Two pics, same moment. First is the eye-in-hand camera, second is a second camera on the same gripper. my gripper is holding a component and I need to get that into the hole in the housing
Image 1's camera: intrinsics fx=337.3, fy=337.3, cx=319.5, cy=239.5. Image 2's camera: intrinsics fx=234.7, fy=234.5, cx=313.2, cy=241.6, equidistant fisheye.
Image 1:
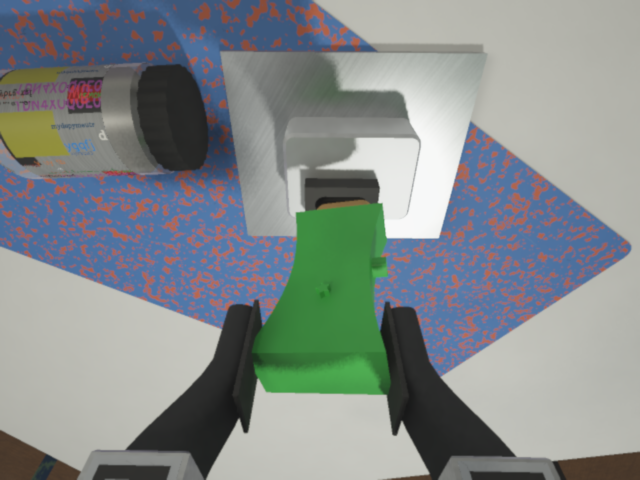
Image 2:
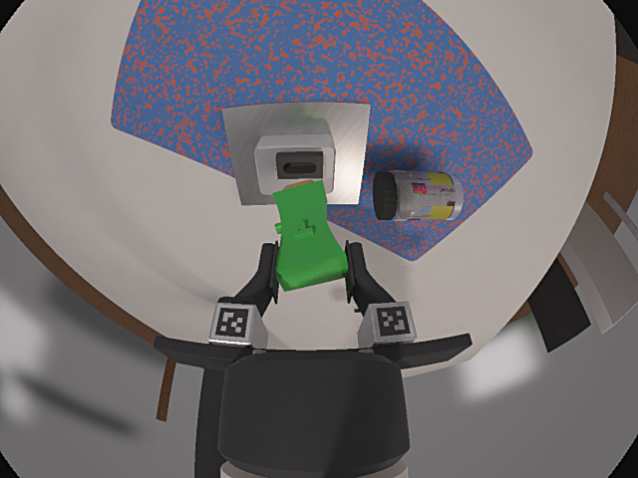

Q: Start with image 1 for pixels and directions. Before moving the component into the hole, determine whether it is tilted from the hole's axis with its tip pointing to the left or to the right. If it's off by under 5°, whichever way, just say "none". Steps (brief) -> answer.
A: Tip at (344,210)
50 mm back along its center line: (332,290)
If it were straight, that would be at (350,290)
The difference has a component of 18.6 px to the left
At about 3.04 px/mm, that's 18.6 / 3.04 = 6.1 mm
Its back end leans asin(6.1 / 50) = 7° that way, so its tip points to the right
Final answer: Right
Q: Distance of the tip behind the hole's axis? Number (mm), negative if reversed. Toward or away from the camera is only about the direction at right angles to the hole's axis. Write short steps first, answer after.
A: Image 1: tip at (344,210), hole at (341,205)
Image 2: tip at (298,187), hole at (299,168)
Let g be the gap along the axis, d the offset away from image 1's camera, and s the offset to the right in image 1
s ≈ 1.1 mm
In image 1 it looks 2.1 mm out along the axis: 0.52 g + 0.86 d - 0.01 s = 2.1
In image 2 it looks 14.3 mm out along the axis: 0.47 g - 0.86 d + 0.19 s = 14.3
Solving: g = 16.4 mm, d = -7.4 mm
Final answer: -7.4
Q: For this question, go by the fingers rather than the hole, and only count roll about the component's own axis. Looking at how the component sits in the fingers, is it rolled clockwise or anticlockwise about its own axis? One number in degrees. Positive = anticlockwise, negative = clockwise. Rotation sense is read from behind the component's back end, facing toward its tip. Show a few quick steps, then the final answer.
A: Across its tip, its midline runs from (318,212) to (370,207)
Square in the fingers, that would run from (317,208) to (370,212)
So it's rolled about 12° anticlockwise
Final answer: 12
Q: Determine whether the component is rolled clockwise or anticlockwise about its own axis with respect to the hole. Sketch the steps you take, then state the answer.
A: Across its tip, its midline runs from (318,212) to (370,207)
Matched to the hole, that would run from (317,208) to (370,212)
So it's rolled about 12° anticlockwise
Final answer: Anticlockwise
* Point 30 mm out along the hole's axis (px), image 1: (344,242)
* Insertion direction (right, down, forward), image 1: [0.01, -0.60, 0.80]
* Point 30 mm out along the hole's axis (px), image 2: (298,188)
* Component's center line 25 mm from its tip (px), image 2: (302,207)
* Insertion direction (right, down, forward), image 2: [-0.01, -0.72, 0.69]
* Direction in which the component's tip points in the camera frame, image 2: [-0.13, -0.71, 0.69]
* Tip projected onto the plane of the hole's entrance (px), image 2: (299,176)
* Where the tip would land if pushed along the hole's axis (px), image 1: (342,192)
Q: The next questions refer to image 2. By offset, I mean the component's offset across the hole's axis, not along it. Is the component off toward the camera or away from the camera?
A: away from the camera
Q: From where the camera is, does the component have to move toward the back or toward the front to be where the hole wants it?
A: front
